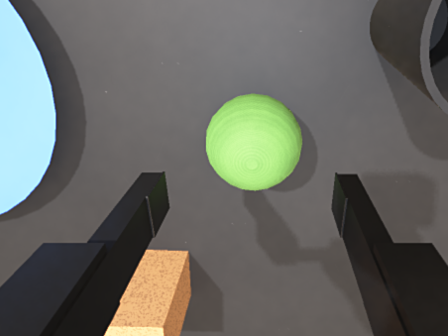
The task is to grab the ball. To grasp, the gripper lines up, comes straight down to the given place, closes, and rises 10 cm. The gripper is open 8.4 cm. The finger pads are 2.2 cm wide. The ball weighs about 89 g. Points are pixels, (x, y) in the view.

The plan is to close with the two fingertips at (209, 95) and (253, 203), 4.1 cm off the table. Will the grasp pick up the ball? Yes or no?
Yes
